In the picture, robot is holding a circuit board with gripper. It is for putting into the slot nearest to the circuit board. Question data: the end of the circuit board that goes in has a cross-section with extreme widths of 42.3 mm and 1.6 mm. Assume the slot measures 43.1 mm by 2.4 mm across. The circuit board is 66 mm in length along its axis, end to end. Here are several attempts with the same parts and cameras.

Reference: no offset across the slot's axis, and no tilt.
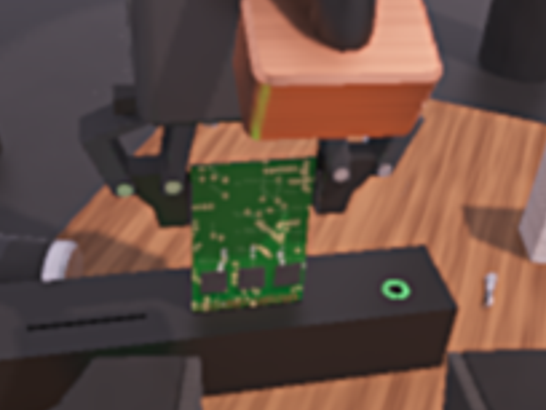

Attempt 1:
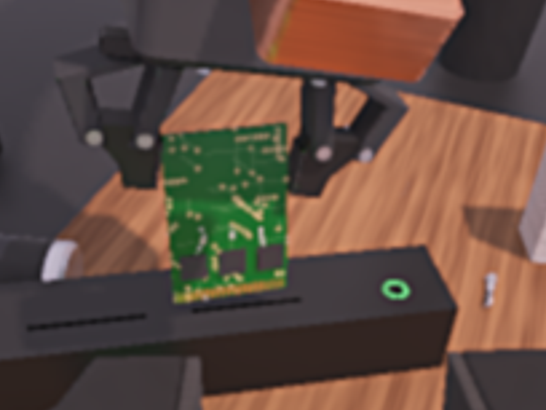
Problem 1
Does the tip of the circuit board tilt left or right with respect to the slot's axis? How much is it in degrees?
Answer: right, 3.2°

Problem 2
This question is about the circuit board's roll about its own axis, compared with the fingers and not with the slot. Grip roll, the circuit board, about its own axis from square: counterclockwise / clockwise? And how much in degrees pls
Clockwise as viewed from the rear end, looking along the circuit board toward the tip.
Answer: clockwise, 1.1°

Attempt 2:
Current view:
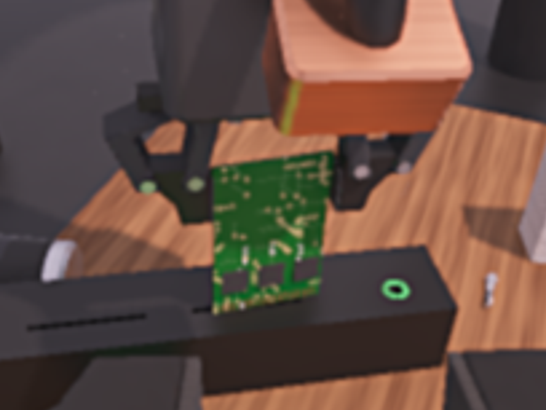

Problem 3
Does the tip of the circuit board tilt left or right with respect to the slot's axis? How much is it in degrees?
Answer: right, 0.4°

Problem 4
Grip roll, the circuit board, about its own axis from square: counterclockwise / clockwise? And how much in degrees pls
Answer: counterclockwise, 6.4°

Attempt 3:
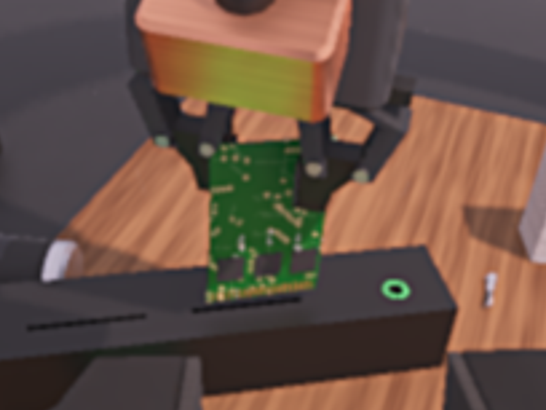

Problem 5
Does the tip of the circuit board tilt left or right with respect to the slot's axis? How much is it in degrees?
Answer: left, 1.2°

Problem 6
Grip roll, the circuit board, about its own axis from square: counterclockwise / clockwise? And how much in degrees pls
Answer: counterclockwise, 28.7°

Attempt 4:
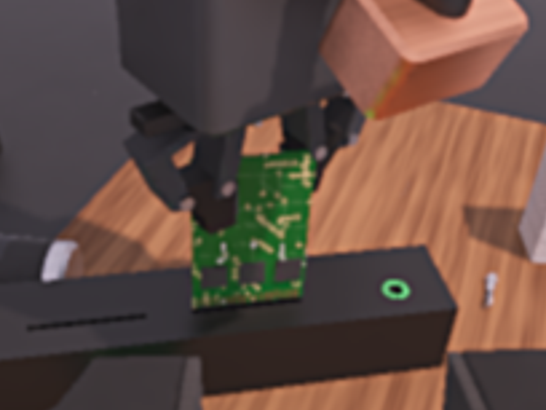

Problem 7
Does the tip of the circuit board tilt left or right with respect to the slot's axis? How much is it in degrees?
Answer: 0.0°

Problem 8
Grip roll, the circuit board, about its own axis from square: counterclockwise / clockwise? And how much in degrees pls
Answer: clockwise, 25.4°

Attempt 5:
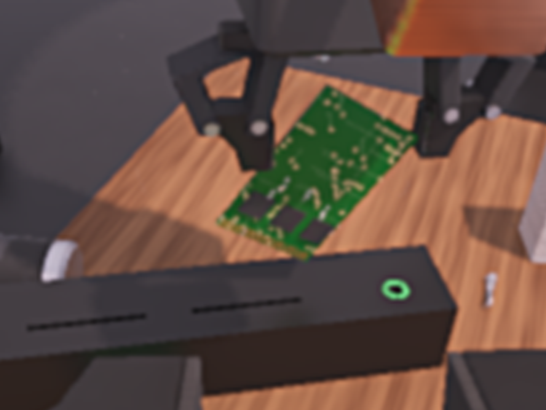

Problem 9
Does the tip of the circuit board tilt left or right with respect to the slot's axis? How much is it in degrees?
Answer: left, 32.3°

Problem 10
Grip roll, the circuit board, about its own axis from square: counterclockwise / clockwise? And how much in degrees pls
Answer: clockwise, 1.0°

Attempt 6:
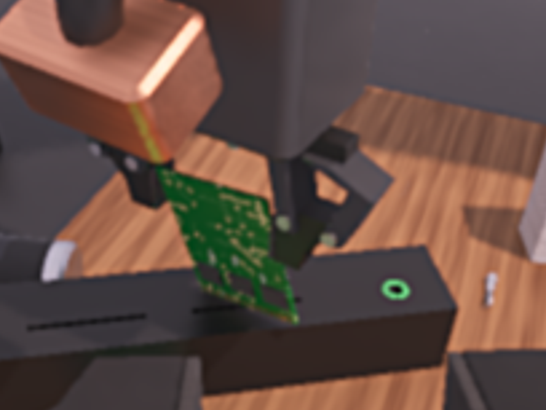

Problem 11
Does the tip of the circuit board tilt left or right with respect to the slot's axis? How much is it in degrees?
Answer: right, 12.1°

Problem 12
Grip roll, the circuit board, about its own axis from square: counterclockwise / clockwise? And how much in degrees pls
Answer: counterclockwise, 0.6°
